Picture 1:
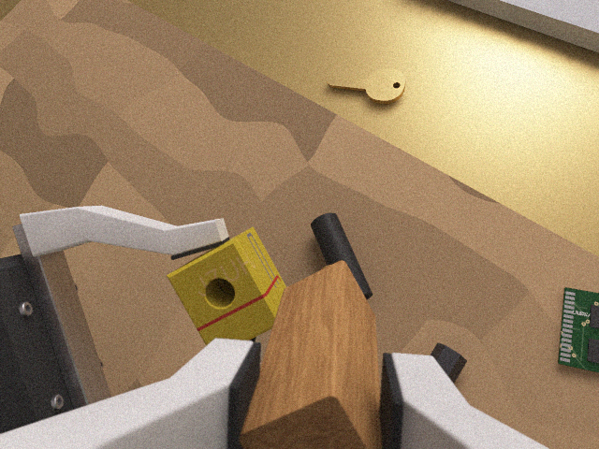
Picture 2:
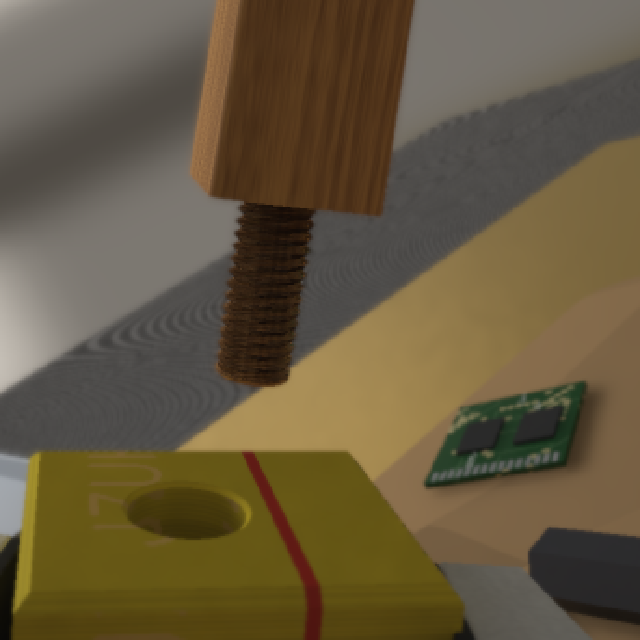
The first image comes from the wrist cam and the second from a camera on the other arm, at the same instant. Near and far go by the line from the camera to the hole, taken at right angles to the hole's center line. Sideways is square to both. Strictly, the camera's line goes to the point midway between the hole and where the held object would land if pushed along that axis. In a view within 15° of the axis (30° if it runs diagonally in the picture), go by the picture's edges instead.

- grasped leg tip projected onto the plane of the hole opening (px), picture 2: (251, 378)

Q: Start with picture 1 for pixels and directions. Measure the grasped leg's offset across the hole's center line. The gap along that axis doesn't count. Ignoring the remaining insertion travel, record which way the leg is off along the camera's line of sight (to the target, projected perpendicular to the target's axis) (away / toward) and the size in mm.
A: Toward, 25.2 mm

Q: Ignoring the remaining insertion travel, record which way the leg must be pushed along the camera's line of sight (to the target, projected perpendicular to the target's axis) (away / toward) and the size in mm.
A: Away, 25.2 mm
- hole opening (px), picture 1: (219, 293)
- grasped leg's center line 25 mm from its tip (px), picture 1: (328, 306)
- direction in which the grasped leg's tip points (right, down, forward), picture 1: [0.10, -0.21, 0.97]

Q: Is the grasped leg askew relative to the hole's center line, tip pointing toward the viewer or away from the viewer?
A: toward

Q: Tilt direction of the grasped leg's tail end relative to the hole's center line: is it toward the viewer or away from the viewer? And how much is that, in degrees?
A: away, 4°
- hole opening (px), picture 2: (186, 508)
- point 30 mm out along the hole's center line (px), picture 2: (205, 166)
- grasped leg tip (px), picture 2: (251, 374)
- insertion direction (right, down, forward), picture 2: [-0.05, 0.98, 0.21]

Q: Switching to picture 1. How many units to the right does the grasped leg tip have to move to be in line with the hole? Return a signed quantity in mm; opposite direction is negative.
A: -30.3

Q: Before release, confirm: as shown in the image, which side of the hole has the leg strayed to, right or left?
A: Right
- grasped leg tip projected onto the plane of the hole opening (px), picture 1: (332, 277)
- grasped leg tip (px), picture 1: (332, 278)
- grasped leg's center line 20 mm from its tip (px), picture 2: (275, 221)
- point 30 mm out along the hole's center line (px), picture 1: (191, 321)
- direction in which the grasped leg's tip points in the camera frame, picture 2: [-0.13, 0.96, 0.24]
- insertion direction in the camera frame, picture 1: [0.10, -0.12, 0.99]

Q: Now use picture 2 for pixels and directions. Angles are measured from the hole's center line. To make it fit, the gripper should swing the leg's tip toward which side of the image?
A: Right

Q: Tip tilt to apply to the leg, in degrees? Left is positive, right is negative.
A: -5°
